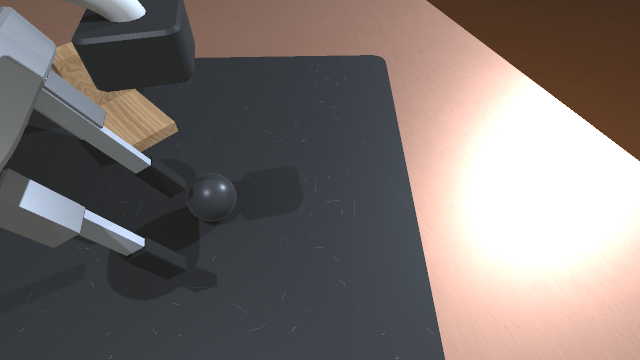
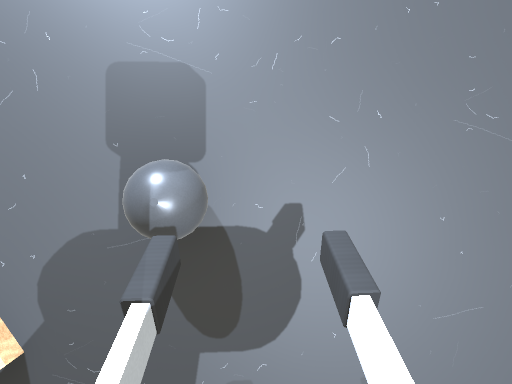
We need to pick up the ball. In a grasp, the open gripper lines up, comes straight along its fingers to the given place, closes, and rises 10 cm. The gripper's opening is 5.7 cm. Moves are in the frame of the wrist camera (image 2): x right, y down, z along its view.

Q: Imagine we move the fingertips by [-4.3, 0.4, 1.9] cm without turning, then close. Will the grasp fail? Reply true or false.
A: true
